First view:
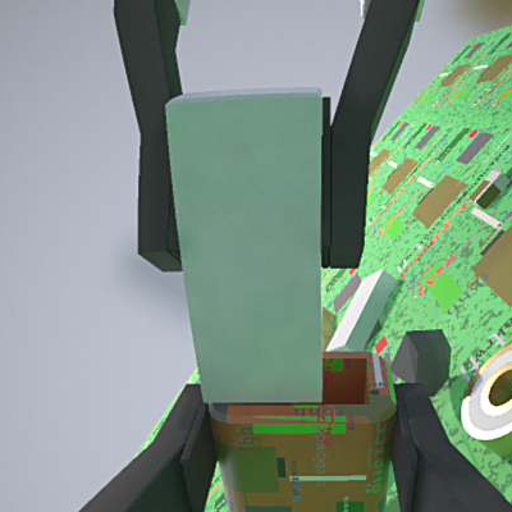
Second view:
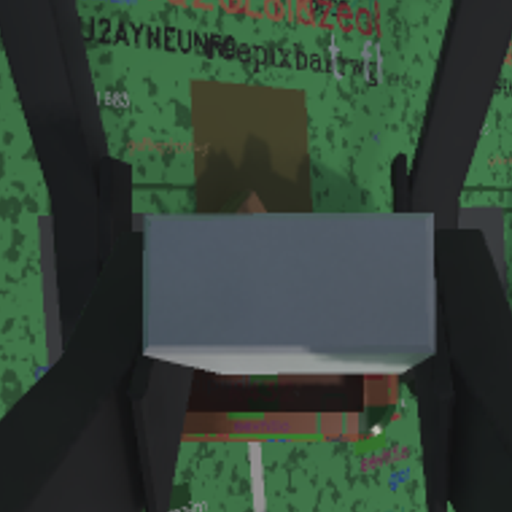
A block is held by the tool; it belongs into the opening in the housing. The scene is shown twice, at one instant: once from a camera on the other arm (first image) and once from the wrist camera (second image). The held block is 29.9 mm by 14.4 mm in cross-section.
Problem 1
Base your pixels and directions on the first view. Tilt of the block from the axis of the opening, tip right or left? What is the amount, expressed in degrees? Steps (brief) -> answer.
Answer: Tip at [264, 387]
50 mm back along its center line: [251, 200]
If it were straight, that would be at [251, 200]
The difference has a component of 0.0 px right
At about 4.66 px/mm, that's 0.0 / 4.66 = 0.0 mm
Its back end leans asin(0.0 / 50) = 0° that way
Answer: 0 degrees

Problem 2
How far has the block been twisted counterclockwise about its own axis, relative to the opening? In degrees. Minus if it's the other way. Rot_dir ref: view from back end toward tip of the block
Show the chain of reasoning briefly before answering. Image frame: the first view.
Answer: Across its tip, its midline runs from [211, 387] to [318, 387]
Matched to the opening, that would run from [211, 387] to [318, 387]
So it's rolled about 0°
Answer: 0

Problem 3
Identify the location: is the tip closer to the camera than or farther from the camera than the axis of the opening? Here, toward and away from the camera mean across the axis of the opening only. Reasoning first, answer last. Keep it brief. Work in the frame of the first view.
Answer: Tip at [264, 387], opening at [301, 380]
Gap along the axis ≈ 0.1 mm
Pushed straight in, it lands at [264, 387]
Its miss has a component of 5.2 px closer to the camera
Scale that way ≈ 2.27 px/mm
Offset = 5.2 / 2.27 = 2.3 mm
Answer: Closer

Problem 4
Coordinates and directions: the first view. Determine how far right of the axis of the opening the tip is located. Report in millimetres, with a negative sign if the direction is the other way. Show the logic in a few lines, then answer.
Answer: Tip at [264, 387], opening at [301, 380]
Gap along the axis ≈ 0.1 mm
Pushed straight in, it lands at [264, 387]
Its miss has a component of 37.0 px left
Scale that way ≈ 3.8 px/mm
Offset = 37.0 / 3.8 = 9.7 mm
Answer: -9.7

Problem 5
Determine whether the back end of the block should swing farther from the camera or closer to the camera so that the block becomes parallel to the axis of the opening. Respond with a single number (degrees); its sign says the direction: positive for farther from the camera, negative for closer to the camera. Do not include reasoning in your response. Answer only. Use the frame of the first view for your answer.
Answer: 0
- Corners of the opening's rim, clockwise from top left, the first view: [239, 359], [366, 358], [372, 404], [228, 404]
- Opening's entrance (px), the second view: [254, 350]
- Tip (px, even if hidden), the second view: [311, 330]
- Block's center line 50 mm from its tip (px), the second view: [297, 303]
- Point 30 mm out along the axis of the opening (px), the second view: [236, 339]
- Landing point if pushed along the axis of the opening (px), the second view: [311, 330]
